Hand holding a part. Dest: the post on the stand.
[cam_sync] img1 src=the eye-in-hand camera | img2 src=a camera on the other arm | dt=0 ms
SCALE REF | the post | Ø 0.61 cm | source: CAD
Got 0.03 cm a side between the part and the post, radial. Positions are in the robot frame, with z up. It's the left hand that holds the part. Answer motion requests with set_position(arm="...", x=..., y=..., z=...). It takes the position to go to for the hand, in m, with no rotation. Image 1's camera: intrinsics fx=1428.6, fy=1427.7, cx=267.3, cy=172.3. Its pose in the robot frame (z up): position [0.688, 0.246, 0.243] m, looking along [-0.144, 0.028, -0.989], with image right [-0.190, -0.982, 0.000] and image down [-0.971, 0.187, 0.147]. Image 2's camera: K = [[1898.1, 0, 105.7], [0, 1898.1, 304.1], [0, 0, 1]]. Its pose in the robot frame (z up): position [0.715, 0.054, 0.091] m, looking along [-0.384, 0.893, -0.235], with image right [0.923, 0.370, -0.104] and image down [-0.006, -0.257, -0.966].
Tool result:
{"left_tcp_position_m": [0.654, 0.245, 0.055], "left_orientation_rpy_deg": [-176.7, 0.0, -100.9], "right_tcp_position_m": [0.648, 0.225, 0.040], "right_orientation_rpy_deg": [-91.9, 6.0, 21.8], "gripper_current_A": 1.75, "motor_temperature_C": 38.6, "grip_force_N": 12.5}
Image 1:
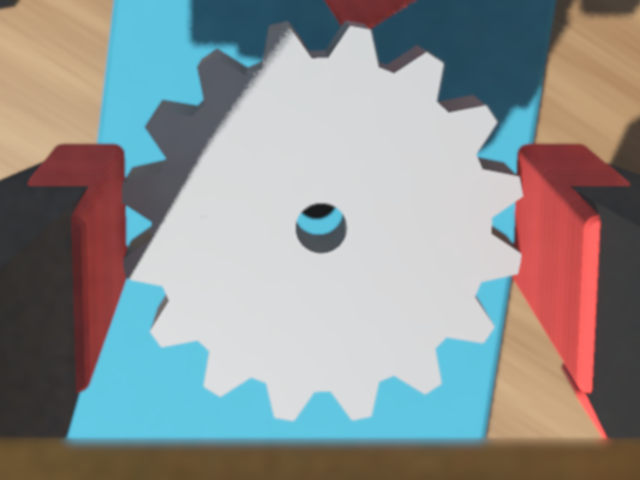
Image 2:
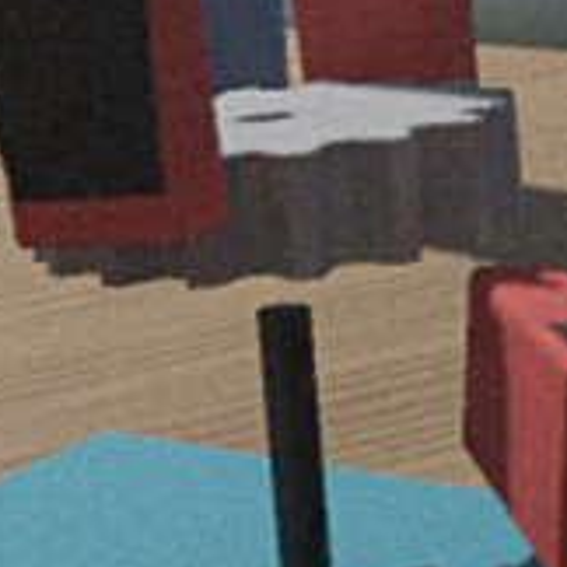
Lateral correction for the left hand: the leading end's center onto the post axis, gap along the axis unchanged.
set_position(arm="left", x=0.654, y=0.245, z=0.055)
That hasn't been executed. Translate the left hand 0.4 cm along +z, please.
set_position(arm="left", x=0.654, y=0.245, z=0.059)
